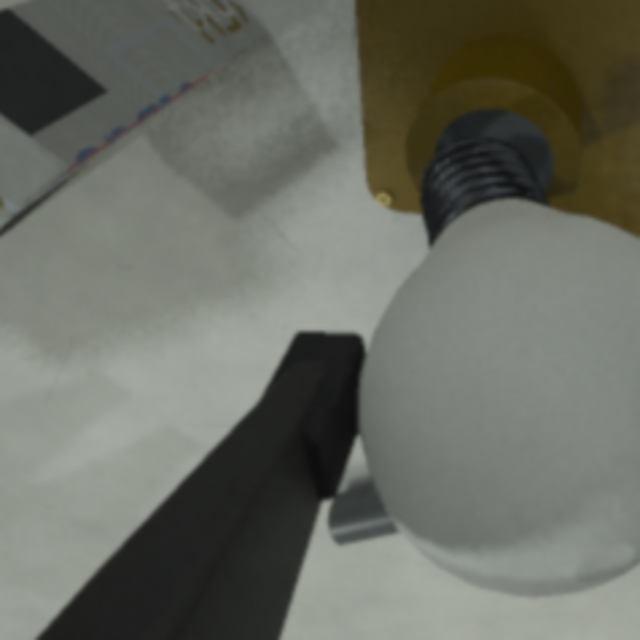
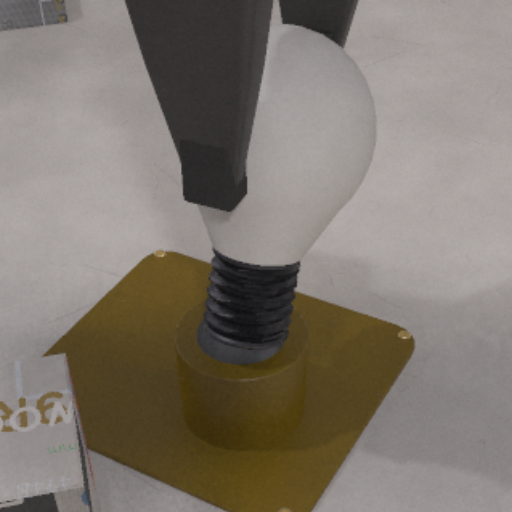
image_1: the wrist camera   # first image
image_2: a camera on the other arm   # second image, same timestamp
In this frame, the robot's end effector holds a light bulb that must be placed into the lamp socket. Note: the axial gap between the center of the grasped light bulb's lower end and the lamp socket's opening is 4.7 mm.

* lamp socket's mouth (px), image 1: (494, 163)
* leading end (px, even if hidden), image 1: (477, 184)
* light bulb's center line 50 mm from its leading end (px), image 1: (533, 350)
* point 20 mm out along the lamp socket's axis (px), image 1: (483, 212)
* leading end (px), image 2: (245, 331)
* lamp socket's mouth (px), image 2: (241, 333)
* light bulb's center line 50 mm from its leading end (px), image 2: (271, 161)
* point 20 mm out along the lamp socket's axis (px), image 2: (240, 280)
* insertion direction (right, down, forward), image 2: [0.05, 0.67, 0.74]
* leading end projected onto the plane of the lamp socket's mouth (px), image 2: (245, 343)
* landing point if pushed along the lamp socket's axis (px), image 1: (479, 174)
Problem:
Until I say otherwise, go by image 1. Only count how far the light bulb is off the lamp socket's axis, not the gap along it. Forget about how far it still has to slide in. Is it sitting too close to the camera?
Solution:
No
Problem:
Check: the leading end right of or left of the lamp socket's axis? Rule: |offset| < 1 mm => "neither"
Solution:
left
